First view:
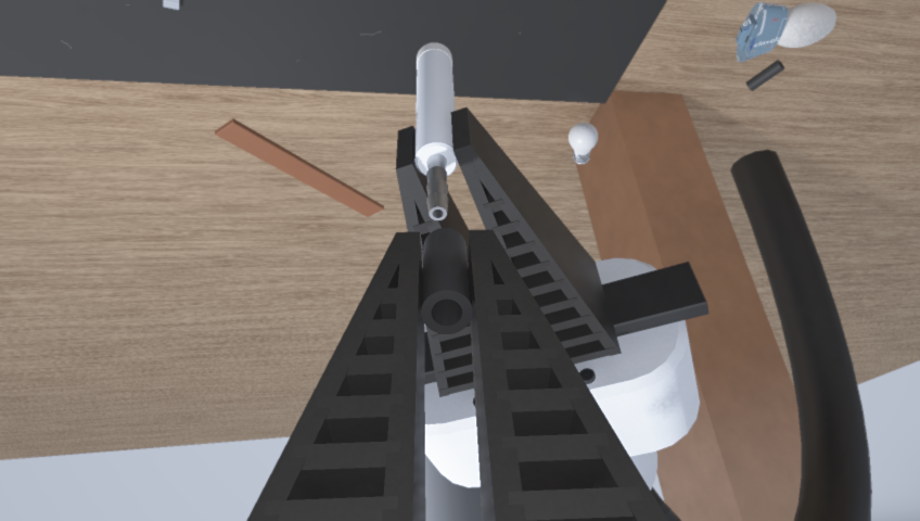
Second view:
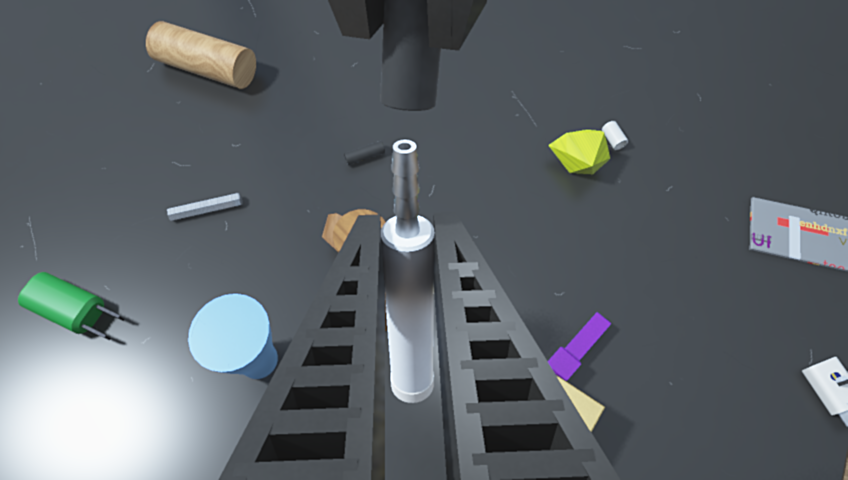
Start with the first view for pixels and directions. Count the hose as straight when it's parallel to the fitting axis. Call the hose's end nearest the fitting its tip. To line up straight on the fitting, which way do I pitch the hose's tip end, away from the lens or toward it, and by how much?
Toward the lens, 17.1°

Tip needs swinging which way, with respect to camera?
Toward the camera.

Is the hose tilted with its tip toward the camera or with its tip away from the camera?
It's tilted 17.1° with its tip away from the camera.

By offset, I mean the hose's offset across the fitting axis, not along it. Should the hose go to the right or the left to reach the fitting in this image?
The left

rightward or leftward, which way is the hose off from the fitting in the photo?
rightward

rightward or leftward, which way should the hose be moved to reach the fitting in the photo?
leftward

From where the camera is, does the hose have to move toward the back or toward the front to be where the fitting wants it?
front

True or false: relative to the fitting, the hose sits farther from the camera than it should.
True
